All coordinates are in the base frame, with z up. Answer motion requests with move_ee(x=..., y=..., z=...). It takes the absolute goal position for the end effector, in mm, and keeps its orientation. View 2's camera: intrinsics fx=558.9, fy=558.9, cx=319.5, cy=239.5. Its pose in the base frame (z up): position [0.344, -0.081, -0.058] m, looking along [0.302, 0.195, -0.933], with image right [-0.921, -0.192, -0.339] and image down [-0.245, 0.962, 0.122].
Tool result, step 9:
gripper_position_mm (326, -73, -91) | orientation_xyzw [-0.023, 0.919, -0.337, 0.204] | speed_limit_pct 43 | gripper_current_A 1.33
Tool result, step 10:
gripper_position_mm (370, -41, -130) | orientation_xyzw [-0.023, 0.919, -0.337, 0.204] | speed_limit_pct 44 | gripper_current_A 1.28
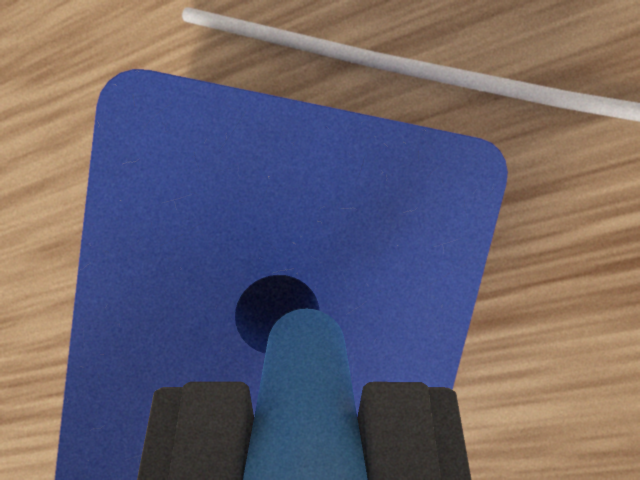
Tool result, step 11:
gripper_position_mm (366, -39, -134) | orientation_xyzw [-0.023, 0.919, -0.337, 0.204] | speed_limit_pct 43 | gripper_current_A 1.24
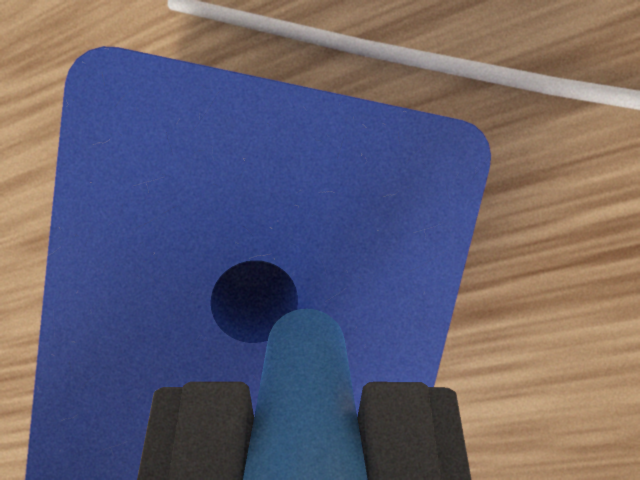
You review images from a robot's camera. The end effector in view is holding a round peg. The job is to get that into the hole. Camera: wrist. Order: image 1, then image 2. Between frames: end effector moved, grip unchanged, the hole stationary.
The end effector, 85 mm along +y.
move_ee(x=366, y=46, z=-134)
